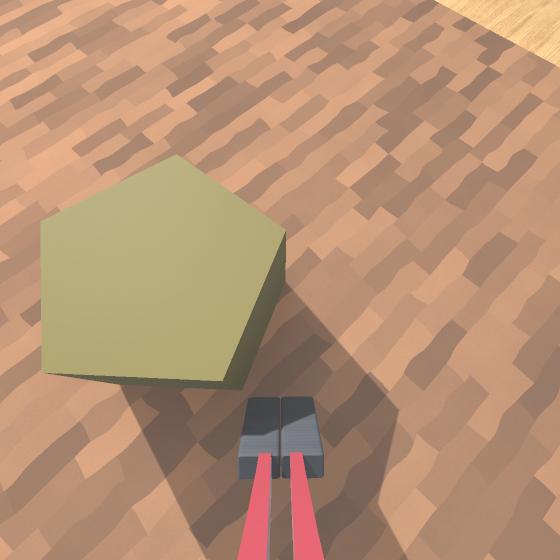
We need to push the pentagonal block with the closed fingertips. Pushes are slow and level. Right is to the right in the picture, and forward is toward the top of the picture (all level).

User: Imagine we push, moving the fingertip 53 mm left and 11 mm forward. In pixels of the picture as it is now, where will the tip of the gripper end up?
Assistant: (131, 373)

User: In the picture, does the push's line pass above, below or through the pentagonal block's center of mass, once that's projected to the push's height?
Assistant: Below it

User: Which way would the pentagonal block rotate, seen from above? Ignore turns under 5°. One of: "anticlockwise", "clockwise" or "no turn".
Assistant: clockwise
